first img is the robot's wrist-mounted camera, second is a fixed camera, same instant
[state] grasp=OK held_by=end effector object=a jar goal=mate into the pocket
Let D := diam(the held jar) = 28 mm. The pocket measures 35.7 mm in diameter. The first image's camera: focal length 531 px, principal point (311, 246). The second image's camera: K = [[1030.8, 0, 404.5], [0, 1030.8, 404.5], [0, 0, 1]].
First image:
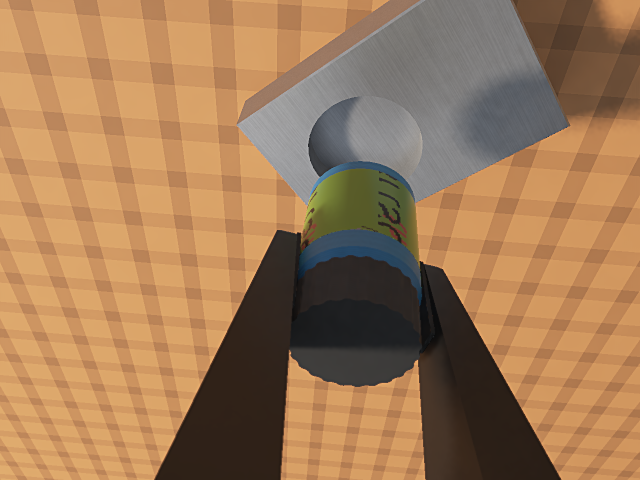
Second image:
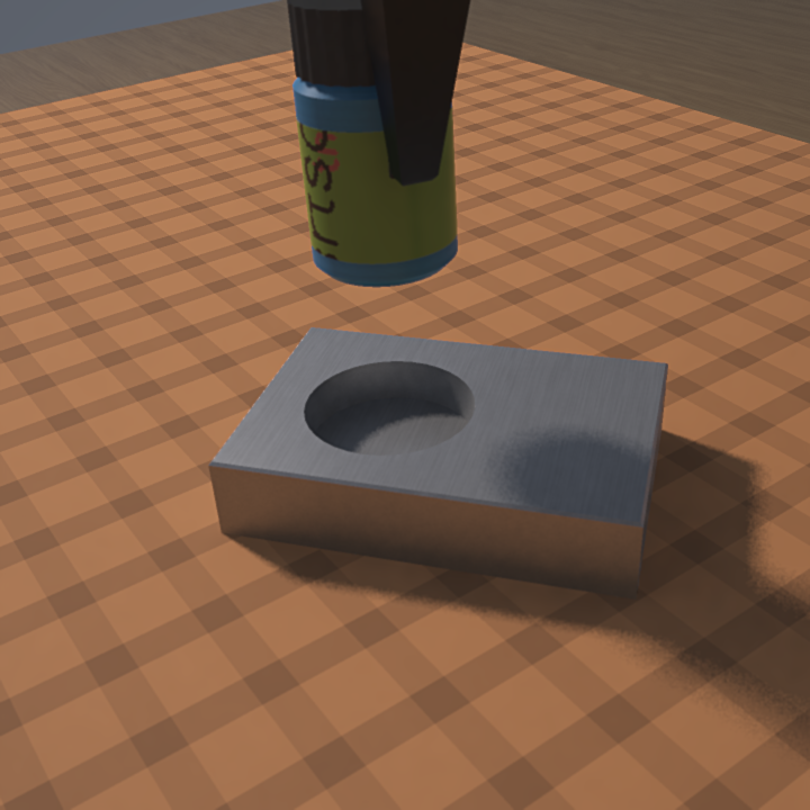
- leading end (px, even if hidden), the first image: (361, 202)
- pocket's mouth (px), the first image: (364, 149)
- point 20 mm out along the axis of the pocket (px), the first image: (365, 185)
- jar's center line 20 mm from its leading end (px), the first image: (358, 251)
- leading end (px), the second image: (386, 261)
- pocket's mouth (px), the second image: (389, 405)
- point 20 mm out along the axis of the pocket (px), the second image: (383, 320)
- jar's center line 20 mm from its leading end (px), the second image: (378, 160)
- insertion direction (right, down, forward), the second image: [0.05, 0.84, 0.55]
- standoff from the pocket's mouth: 31.8 mm
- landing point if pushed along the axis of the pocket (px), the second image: (395, 398)
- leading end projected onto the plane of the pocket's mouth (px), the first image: (361, 142)
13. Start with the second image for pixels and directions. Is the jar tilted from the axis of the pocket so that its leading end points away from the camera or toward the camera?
toward
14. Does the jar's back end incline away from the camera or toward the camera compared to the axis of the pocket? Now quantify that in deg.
2° away
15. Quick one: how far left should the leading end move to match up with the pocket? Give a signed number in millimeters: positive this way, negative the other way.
1.3
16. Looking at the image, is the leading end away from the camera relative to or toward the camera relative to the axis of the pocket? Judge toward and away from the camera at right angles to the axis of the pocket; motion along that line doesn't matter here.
away
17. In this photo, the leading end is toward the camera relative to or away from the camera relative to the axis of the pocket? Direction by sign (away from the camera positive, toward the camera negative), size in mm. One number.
2.2
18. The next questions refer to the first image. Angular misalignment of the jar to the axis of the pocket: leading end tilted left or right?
right
